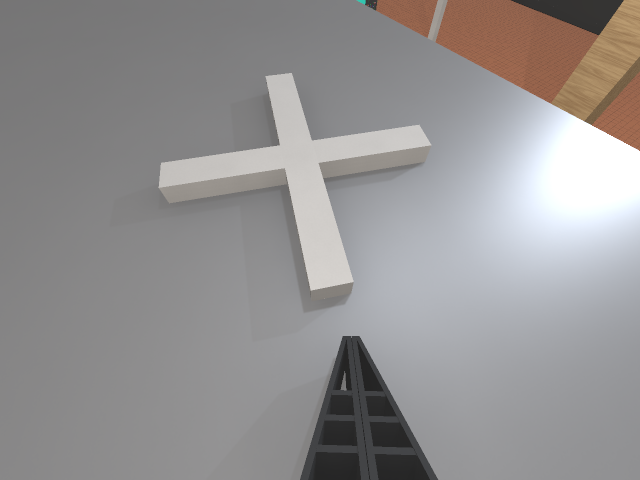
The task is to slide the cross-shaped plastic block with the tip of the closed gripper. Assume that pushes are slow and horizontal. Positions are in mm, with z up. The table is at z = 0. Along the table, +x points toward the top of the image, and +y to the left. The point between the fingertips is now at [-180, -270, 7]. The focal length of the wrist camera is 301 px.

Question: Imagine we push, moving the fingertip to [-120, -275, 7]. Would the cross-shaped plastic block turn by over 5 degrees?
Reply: Yes.

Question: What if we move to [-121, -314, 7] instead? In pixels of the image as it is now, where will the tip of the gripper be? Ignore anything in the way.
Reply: [435, 221]

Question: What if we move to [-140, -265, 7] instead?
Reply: [333, 257]
